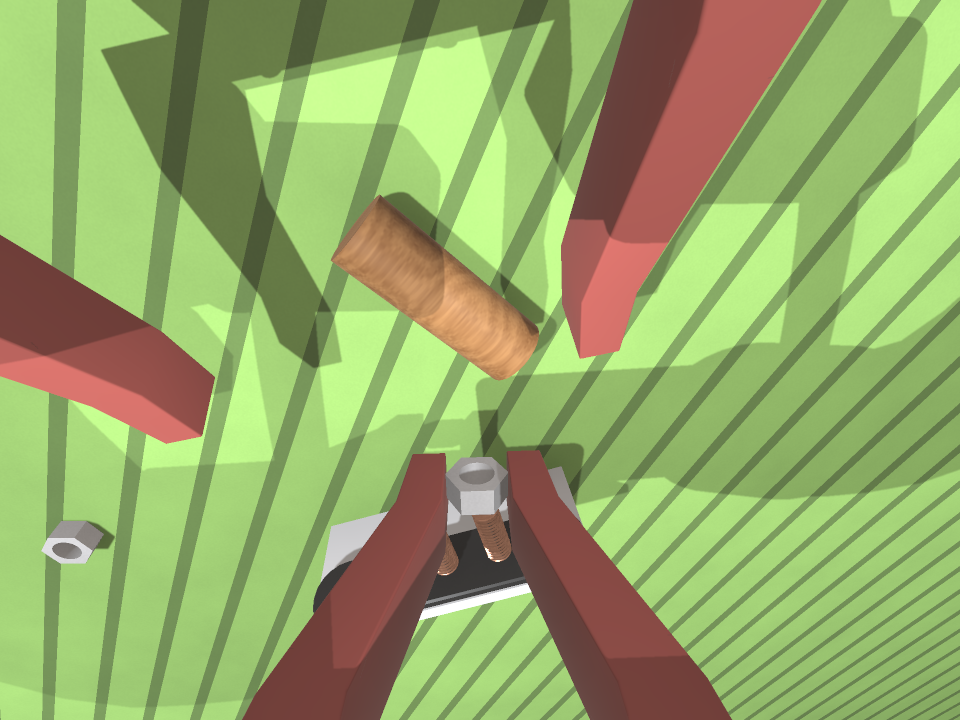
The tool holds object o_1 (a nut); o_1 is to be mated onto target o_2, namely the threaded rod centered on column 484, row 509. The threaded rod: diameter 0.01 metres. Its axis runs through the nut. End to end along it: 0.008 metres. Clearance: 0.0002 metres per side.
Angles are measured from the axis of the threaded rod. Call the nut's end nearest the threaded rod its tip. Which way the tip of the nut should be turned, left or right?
It should be turned to the right.

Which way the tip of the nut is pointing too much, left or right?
It points too much to the left.

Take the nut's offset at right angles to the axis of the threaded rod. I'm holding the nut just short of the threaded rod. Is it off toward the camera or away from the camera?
It's off toward the camera.

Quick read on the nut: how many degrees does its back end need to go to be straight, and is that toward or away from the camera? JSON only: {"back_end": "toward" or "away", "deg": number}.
{"back_end": "toward", "deg": 6.5}
